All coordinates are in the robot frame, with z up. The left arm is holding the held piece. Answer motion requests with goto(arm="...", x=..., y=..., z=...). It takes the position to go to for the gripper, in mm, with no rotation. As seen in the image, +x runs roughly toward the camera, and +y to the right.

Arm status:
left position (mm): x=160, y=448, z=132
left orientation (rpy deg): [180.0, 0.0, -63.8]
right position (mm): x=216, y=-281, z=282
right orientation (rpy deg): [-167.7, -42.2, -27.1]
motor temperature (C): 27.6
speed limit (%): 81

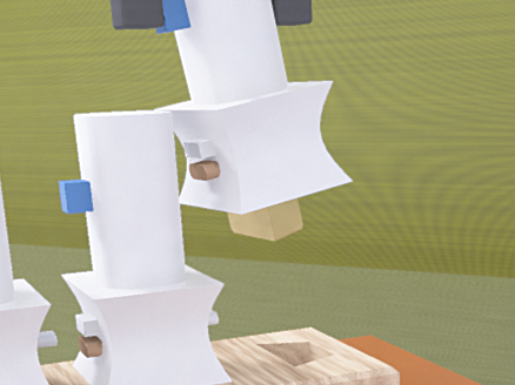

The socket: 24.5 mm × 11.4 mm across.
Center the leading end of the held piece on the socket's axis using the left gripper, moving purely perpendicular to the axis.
goto(arm="left", x=158, y=452, z=132)
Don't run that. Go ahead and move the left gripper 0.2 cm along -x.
goto(arm="left", x=158, y=448, z=132)
